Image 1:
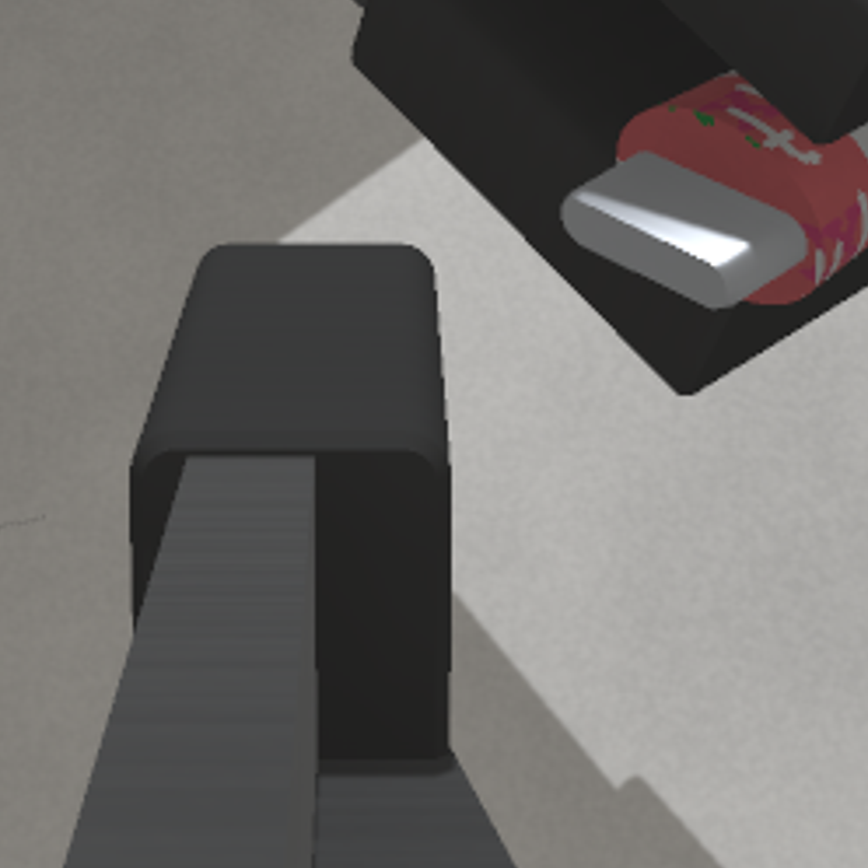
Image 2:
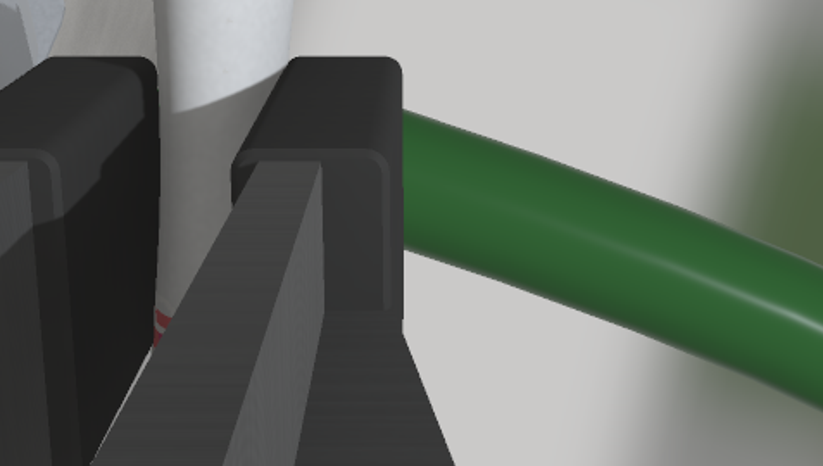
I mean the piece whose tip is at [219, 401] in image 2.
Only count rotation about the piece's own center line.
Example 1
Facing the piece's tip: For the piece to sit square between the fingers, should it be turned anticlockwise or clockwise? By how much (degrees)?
Clockwise, 25°

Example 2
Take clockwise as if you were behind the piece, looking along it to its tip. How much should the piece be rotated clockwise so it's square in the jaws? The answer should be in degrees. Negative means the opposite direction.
-25

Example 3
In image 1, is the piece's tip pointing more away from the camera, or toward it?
Toward

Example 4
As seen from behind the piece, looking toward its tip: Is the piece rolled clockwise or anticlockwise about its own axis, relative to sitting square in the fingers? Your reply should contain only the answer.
Clockwise
